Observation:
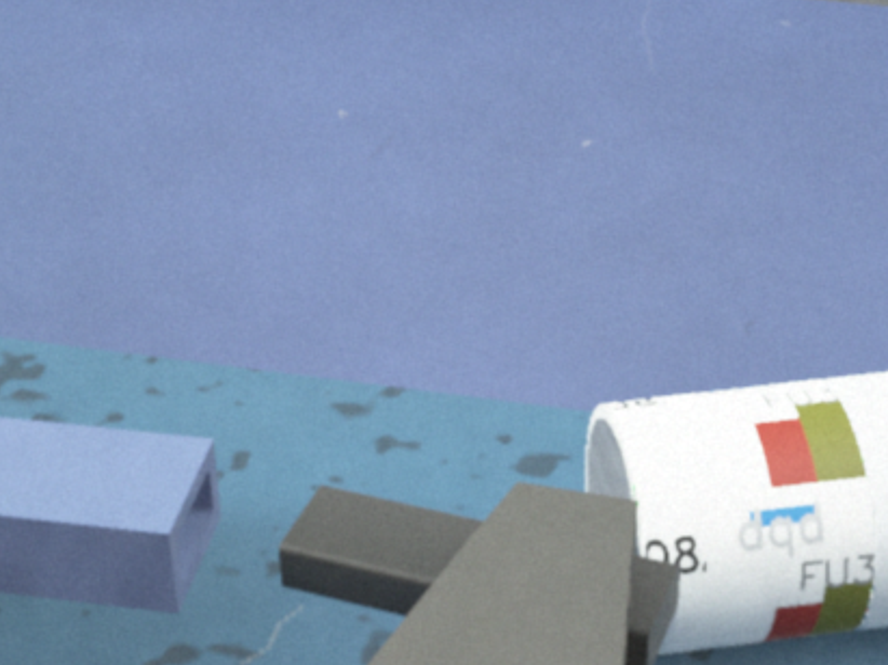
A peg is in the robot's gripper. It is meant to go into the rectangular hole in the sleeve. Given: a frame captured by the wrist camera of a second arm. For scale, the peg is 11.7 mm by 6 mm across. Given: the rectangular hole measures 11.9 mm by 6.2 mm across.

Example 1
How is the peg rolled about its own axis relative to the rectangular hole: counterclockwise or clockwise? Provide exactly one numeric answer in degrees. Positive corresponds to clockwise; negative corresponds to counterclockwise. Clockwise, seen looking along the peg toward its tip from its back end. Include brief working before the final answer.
Across its tip, its midline runs from [301, 513] to [304, 557]
Matched to the rectangular hole, that would run from [301, 513] to [304, 557]
So it's rolled about 0°
So: 0

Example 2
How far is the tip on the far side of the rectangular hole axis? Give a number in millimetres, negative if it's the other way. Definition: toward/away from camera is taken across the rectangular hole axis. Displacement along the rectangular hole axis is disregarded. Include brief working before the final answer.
Tip at [302, 535], rectangular hole at [196, 524]
Gap along the axis ≈ 10.7 mm
Pushed straight in, it lands at [205, 524]
Its miss has a component of 9.5 px away from the camera
Scale that way ≈ 2.55 px/mm
Offset = 9.5 / 2.55 = 3.7 mm
So: 3.7

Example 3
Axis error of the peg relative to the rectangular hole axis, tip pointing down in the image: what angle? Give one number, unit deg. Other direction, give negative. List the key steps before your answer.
Tip at [302, 535]
30 mm back along its center line: [575, 598]
If it were straight, that would be at [586, 566]
The difference has a component of 33.0 px down in the image
At about 9.87 px/mm, that's 33.0 / 9.87 = 3.3 mm
Its back end leans asin(3.3 / 30) = 6° that way, so its tip points up in the image
So: -6

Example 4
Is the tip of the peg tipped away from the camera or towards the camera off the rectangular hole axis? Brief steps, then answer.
If it were straight, the peg would be seen about 77° from end-on
It's seen about 70° from end-on
Its back end leans 77 - 70 = 7° towards the camera, so its tip points away from the camera
So: away

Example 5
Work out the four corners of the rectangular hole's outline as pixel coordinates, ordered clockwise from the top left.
[209, 467], [214, 513], [182, 583], [177, 537]

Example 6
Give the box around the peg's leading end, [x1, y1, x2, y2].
[278, 481, 326, 590]

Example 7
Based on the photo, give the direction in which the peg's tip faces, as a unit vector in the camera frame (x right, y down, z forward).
[-0.92, -0.19, 0.34]
